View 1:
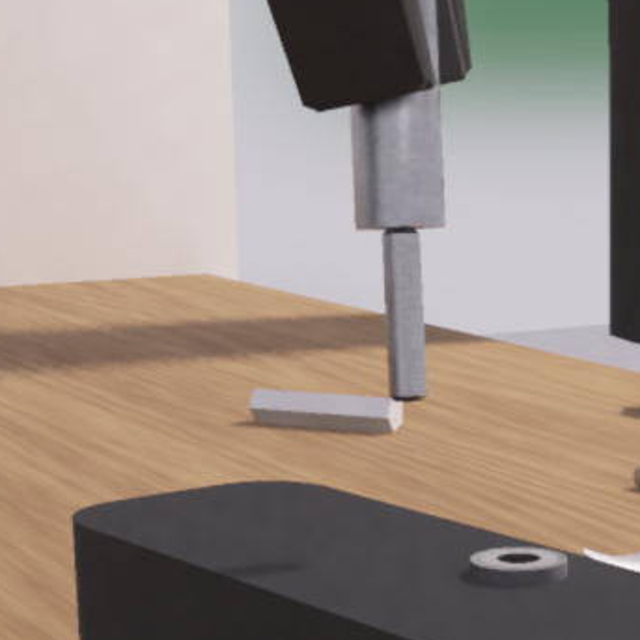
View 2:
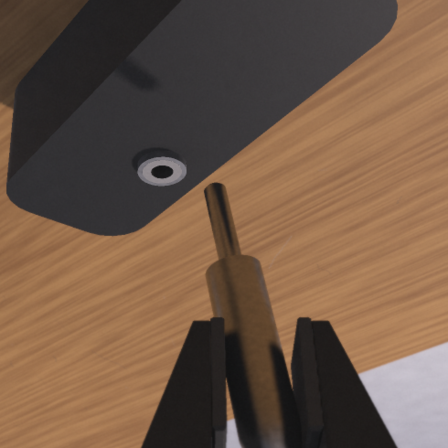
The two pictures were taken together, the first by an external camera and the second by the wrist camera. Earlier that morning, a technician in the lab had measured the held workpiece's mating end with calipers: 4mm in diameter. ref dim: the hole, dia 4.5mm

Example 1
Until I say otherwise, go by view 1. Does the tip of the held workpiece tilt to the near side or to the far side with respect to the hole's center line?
near side
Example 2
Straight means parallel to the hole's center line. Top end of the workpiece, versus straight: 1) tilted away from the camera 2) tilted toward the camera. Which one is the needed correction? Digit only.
2
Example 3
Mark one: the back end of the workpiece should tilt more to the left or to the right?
right
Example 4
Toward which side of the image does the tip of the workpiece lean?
Right
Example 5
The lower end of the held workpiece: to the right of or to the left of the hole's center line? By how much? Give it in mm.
left, 11.2 mm
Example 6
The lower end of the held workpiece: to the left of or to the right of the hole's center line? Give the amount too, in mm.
left, 11.2 mm
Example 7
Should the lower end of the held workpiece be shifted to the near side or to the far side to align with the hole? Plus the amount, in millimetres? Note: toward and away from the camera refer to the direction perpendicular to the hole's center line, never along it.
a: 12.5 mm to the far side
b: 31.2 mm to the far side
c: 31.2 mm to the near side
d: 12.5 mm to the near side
d
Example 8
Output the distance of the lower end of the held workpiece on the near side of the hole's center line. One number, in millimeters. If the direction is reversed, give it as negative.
-12.5
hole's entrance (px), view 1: (518, 558)
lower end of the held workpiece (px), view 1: (408, 401)
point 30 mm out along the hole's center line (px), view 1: (517, 260)
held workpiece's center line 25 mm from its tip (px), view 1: (397, 159)
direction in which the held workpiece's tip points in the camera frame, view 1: [0.04, 0.99, 0.12]
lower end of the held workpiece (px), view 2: (214, 187)
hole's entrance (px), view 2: (162, 171)
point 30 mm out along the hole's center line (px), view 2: (166, 305)
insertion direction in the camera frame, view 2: [-0.05, -0.84, 0.54]
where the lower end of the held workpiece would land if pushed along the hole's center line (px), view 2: (209, 125)
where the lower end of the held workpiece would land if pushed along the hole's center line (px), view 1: (410, 531)
